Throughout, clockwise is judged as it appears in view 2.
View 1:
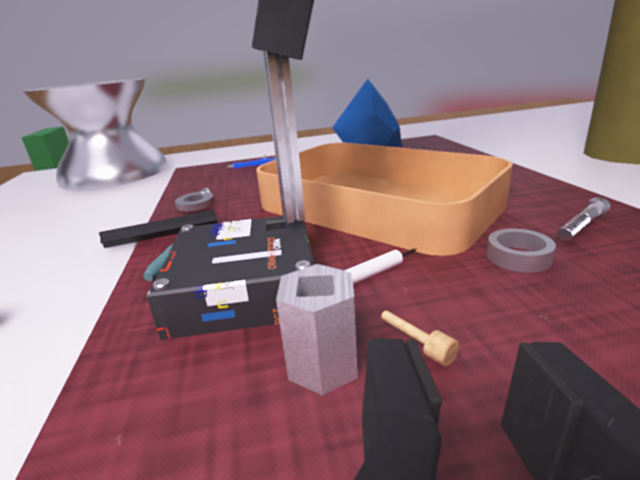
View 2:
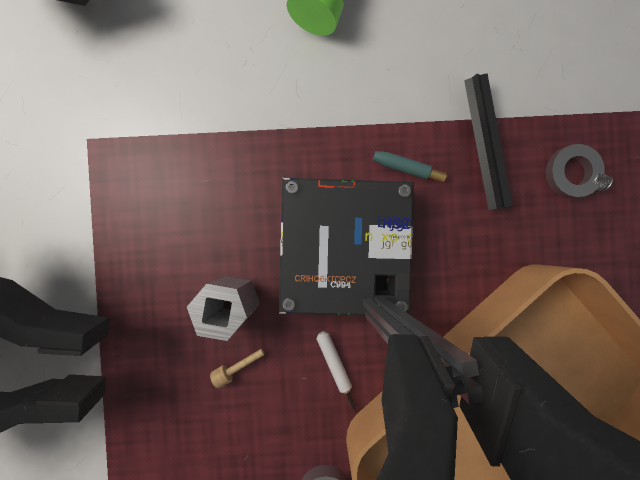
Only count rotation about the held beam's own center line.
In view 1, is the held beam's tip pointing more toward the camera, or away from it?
away

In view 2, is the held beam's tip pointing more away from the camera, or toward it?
away

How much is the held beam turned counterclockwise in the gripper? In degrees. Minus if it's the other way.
13
